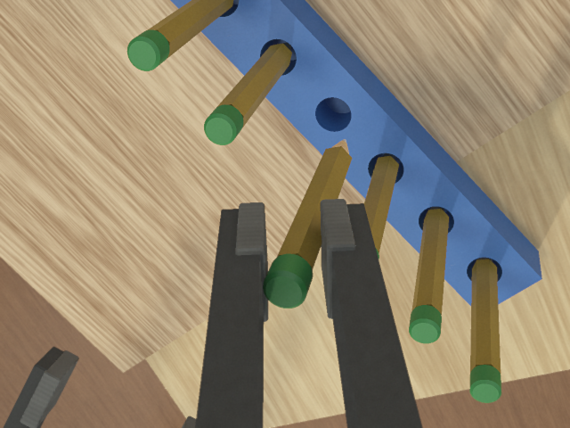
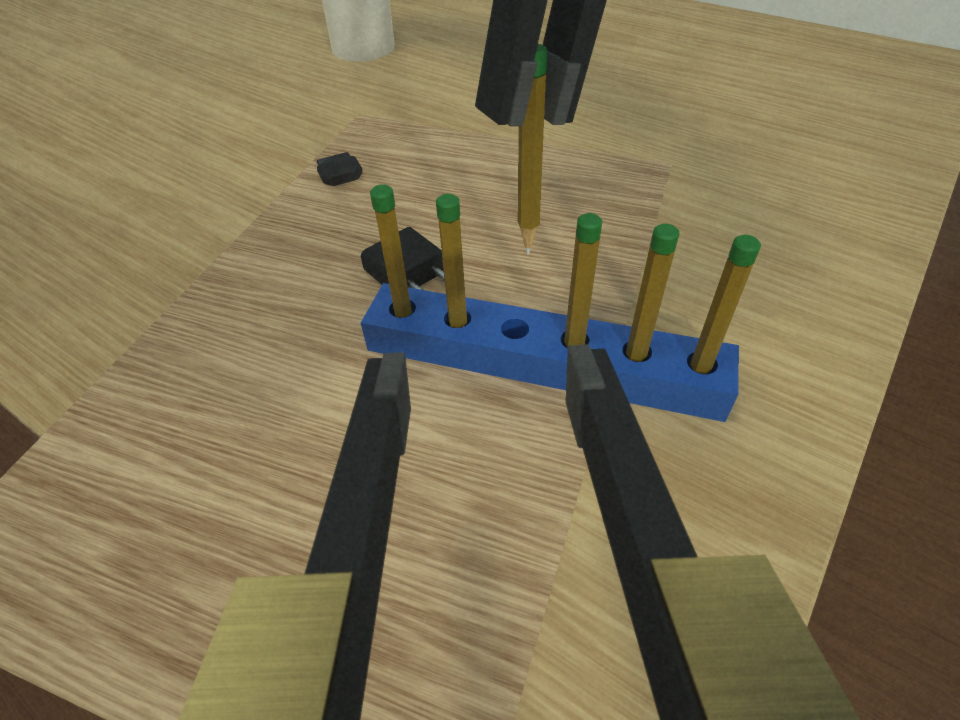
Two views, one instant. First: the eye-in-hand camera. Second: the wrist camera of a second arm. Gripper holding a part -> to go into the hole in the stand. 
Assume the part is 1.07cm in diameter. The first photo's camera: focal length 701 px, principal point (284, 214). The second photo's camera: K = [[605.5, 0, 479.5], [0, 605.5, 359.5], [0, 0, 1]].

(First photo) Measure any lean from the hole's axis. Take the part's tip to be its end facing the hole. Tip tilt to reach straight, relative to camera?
2° toward the camera.
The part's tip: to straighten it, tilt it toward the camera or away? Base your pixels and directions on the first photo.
Toward, by 2°.
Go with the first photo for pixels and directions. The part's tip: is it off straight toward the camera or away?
Away, by 2°.
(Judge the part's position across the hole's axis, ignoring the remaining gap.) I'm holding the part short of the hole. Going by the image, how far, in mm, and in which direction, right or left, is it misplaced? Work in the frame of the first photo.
7.9 mm, right
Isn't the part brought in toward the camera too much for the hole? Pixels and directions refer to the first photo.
Yes
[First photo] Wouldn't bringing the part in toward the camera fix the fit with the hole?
No
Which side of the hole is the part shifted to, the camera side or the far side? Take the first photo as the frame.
The camera side, 10.8 mm.
